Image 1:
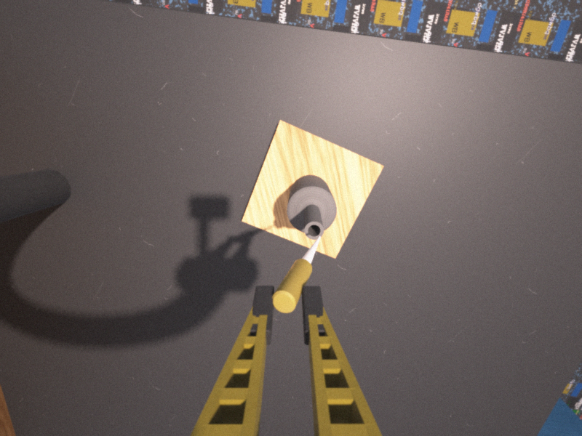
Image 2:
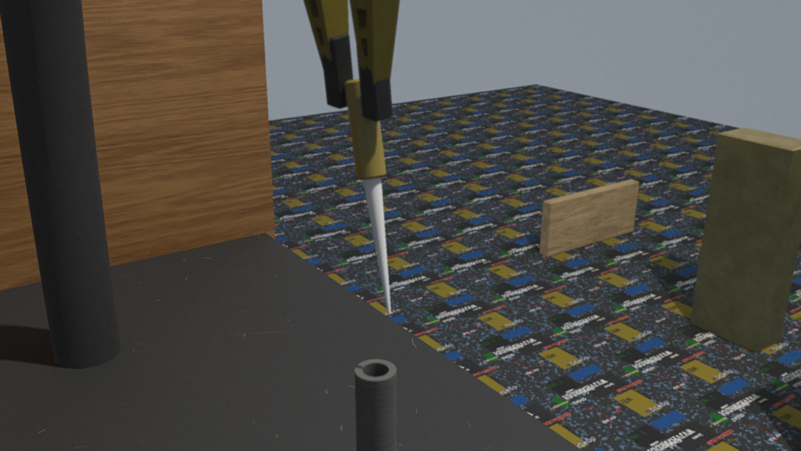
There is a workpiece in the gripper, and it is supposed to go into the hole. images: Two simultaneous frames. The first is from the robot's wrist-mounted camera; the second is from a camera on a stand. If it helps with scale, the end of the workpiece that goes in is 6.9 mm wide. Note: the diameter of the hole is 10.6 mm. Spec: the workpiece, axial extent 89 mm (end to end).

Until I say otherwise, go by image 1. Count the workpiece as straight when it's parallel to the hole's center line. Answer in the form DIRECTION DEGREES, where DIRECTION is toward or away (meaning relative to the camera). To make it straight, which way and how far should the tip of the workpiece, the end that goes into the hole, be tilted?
toward 5
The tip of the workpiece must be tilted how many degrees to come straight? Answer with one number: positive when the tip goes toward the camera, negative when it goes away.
+5°
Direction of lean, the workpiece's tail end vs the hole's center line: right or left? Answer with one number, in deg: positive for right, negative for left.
-13
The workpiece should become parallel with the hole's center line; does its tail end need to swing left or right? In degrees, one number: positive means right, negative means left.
13
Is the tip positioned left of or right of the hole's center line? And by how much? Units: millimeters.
3.7 mm right
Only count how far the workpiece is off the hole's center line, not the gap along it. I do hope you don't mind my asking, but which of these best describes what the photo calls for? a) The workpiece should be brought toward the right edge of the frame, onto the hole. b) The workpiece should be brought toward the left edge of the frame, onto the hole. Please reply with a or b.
b
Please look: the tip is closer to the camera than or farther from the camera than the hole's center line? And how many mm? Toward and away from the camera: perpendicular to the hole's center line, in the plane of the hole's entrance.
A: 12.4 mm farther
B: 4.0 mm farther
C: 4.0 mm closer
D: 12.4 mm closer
C
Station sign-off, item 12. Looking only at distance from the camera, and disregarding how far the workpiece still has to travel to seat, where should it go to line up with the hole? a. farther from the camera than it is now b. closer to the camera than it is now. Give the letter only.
a
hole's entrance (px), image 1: [314, 230]
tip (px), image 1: [319, 237]
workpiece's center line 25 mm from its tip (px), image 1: [312, 249]
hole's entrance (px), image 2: [375, 369]
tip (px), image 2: [389, 312]
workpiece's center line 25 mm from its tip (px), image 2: [381, 249]
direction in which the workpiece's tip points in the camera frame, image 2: [0.12, 0.98, 0.14]
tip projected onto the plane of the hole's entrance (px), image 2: [389, 368]
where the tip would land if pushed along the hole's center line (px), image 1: [317, 225]
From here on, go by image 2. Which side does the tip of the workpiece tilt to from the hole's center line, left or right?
right
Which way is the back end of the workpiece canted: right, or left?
It's canted left.
